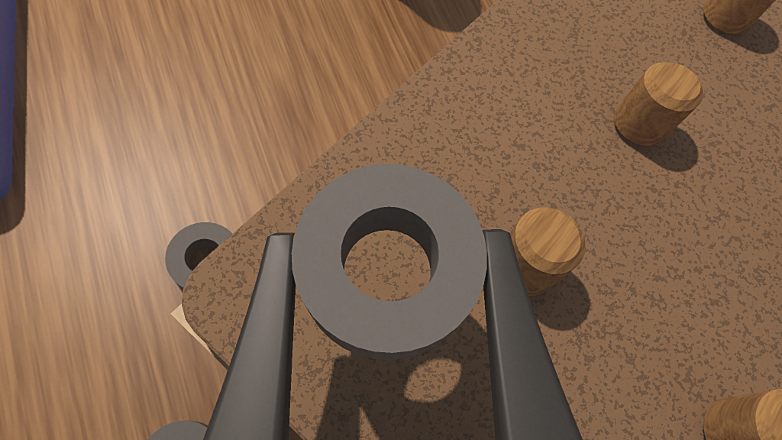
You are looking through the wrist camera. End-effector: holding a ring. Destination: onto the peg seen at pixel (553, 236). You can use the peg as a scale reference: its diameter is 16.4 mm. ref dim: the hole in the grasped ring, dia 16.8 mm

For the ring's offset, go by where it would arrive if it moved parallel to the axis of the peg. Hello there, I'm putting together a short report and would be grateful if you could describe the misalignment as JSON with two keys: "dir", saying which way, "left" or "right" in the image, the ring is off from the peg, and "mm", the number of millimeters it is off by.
{"dir": "left", "mm": 38}

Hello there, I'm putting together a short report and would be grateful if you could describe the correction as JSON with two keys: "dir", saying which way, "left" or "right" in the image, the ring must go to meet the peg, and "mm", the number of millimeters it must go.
{"dir": "right", "mm": 38}

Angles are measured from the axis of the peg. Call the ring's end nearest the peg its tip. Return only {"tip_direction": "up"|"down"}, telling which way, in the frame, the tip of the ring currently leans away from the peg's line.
{"tip_direction": "up"}

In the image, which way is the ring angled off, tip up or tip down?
Tip up

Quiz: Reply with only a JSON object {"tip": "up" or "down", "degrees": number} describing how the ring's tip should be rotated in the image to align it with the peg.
{"tip": "down", "degrees": 5}

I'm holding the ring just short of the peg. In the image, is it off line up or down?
down

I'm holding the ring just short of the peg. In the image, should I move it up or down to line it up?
up

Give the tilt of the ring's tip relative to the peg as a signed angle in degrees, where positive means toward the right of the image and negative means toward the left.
+3°

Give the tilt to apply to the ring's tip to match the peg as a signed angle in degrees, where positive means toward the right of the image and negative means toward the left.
-3°
